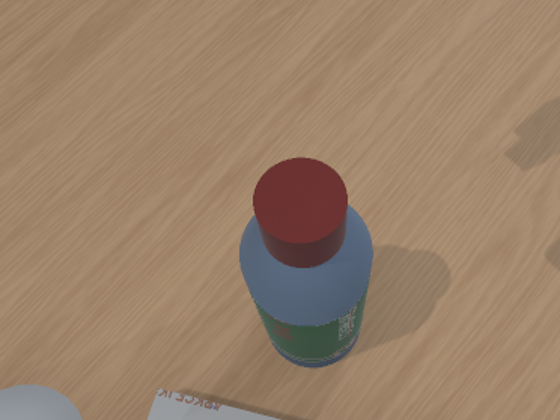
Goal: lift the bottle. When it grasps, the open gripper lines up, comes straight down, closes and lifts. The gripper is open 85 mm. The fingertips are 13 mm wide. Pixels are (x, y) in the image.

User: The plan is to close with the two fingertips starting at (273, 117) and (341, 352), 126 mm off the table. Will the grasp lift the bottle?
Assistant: Yes
